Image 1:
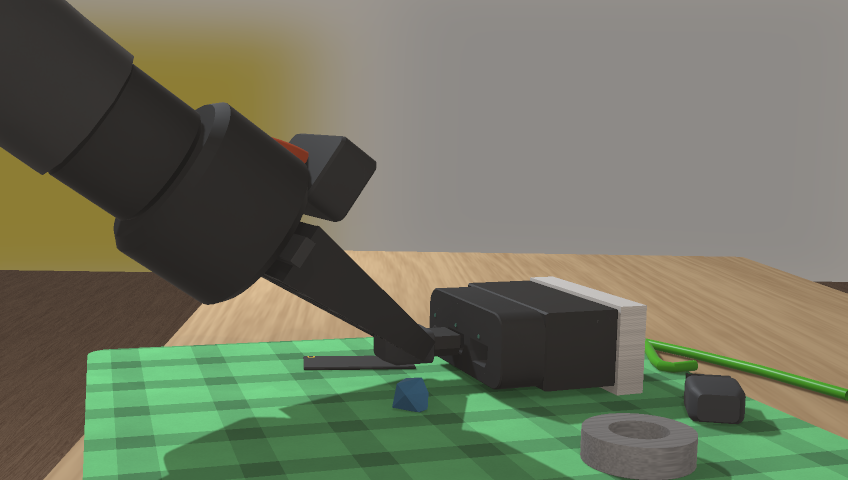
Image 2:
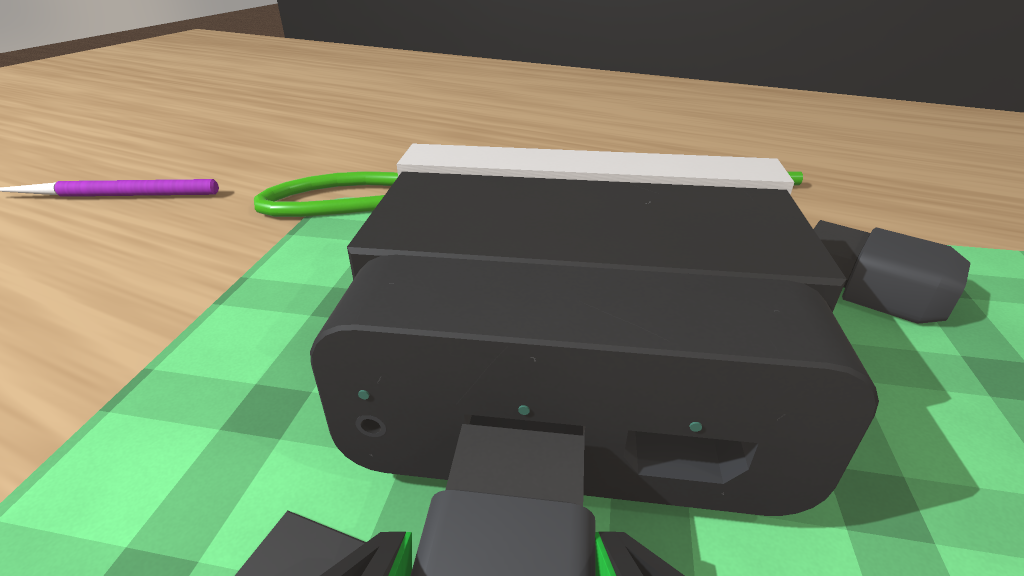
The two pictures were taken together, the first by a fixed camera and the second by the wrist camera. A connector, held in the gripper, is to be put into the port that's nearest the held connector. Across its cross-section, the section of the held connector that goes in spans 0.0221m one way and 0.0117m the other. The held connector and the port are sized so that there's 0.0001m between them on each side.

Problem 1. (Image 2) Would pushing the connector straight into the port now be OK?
Yes. It's lined up and straight, so guide it straight in.
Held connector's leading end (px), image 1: (452, 341)
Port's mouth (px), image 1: (455, 341)
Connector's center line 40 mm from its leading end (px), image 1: (383, 345)
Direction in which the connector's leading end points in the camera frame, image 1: [0.93, -0.02, 0.37]
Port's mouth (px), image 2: (523, 441)
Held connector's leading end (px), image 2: (522, 450)
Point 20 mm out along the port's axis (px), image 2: (510, 539)
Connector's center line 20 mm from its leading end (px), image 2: (508, 550)
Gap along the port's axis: 2 mm
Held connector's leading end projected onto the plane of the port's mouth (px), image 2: (523, 442)
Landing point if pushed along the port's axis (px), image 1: (455, 341)
